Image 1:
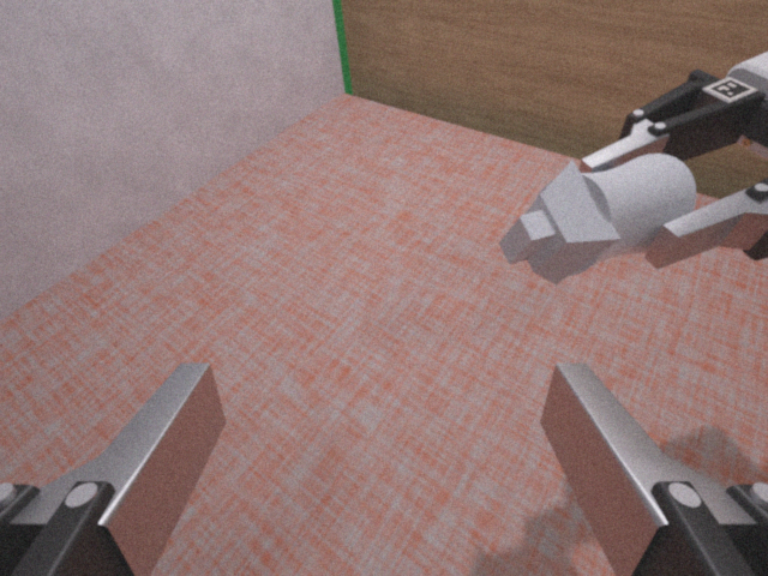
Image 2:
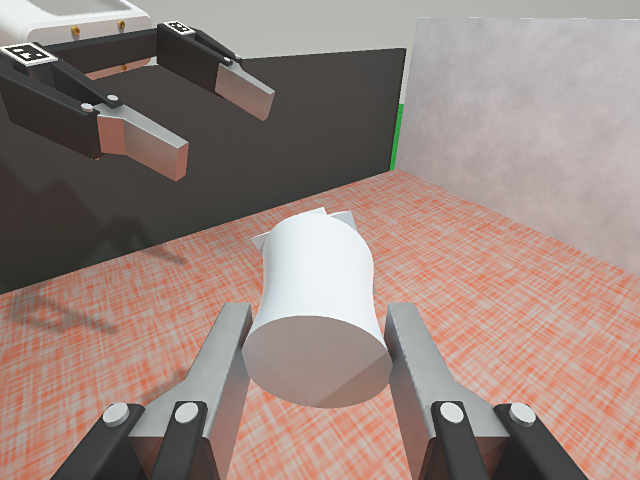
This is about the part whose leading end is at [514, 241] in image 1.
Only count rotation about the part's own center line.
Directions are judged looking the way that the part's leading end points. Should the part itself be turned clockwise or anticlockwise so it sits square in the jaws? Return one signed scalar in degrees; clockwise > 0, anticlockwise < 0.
18

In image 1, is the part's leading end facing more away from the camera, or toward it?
toward

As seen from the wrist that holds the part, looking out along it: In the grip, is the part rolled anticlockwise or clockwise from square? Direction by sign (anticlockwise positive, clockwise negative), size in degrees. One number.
18

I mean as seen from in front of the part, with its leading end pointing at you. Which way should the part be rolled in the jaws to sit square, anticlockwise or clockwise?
anticlockwise
